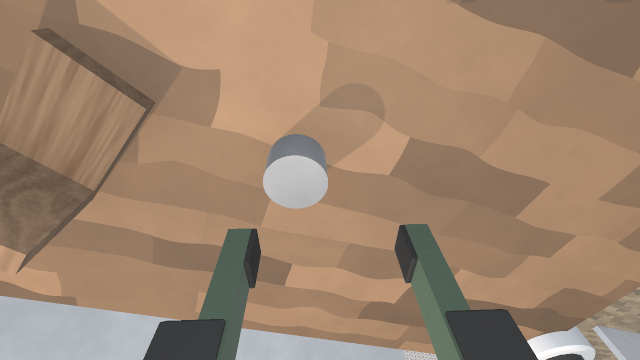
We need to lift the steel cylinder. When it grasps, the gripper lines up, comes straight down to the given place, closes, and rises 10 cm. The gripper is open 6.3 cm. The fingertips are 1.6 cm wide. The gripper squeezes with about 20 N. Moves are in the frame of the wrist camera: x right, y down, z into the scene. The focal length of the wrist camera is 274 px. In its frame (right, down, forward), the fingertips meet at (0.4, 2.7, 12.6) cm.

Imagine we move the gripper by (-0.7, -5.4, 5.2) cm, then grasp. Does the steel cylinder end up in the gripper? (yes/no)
no

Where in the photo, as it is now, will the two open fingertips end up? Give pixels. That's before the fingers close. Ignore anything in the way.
(265, 139) and (362, 138)

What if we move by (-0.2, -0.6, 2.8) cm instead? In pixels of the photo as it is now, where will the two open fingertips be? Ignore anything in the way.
(266, 218) and (379, 215)

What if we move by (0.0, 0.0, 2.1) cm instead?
(268, 231) and (385, 228)

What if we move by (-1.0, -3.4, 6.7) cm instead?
(266, 171) and (356, 169)

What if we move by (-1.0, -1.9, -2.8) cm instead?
(211, 204) and (389, 200)
